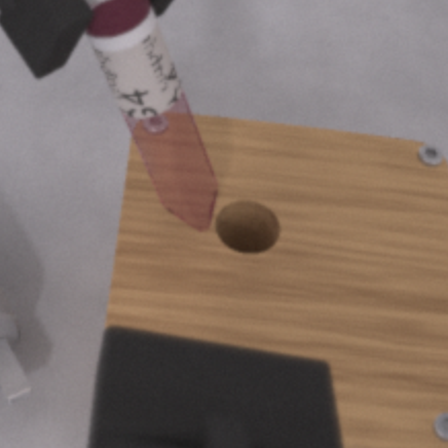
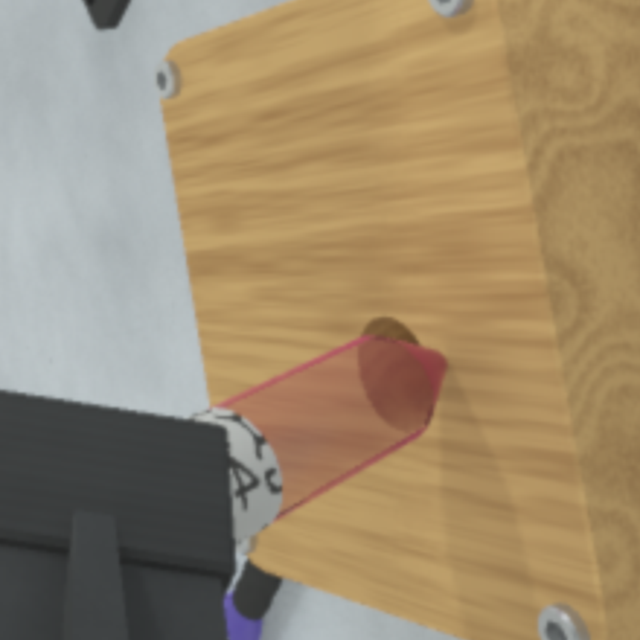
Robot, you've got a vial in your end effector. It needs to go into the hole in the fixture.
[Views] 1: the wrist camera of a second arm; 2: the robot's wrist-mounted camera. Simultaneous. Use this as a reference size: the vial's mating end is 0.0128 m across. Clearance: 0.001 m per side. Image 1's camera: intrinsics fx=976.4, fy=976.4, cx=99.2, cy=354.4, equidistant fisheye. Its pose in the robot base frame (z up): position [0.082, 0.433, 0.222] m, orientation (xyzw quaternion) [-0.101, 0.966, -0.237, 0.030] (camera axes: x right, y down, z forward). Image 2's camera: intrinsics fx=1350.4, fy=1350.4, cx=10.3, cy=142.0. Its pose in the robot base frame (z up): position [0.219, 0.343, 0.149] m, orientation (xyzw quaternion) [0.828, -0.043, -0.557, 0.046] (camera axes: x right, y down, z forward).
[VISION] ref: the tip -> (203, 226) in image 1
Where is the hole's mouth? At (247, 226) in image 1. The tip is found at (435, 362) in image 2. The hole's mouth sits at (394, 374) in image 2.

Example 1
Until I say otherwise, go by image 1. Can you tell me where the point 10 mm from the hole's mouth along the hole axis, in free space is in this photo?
(253, 200)

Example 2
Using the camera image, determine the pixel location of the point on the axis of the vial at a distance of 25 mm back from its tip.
(171, 148)

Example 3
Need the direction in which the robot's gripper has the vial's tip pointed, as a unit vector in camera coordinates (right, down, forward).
[0.33, 0.54, 0.77]

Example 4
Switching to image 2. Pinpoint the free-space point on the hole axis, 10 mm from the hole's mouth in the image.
(328, 389)

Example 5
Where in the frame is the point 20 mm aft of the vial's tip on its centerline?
(341, 411)

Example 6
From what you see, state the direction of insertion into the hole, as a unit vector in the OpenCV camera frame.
[0.92, -0.12, 0.38]

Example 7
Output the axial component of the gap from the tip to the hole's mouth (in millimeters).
1.2 mm

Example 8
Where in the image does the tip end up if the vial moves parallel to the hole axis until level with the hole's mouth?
(443, 360)

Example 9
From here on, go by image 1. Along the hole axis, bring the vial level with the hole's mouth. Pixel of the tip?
(202, 229)

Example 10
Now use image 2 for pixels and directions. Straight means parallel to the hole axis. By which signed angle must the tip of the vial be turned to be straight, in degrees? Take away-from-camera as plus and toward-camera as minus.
-19°

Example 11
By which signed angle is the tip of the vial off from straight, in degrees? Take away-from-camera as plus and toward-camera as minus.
+19°

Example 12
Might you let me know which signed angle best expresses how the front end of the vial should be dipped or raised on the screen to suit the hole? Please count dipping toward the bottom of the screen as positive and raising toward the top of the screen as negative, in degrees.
+8°

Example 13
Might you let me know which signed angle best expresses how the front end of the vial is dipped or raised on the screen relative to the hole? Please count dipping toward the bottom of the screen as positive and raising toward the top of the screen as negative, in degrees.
-8°

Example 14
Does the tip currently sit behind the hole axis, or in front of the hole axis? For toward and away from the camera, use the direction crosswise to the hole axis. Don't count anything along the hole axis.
In front

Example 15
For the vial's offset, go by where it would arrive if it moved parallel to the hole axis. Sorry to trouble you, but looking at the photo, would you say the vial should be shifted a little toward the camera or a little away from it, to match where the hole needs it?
away

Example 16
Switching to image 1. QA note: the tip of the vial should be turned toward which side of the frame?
Left

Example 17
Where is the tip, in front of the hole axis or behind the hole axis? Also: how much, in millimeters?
In front, 3.0 mm

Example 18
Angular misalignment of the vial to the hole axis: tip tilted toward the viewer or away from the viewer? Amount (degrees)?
Toward, 3 degrees

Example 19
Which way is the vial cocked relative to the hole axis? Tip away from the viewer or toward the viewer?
Toward
